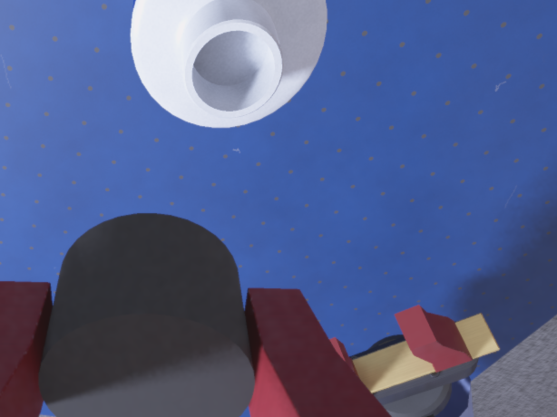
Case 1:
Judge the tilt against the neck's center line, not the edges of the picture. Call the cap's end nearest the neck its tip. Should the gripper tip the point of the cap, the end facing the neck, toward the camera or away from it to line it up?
Toward the camera
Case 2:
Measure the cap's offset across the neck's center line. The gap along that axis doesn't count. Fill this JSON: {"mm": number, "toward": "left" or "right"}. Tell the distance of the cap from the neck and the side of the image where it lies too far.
{"mm": 23.8, "toward": "left"}
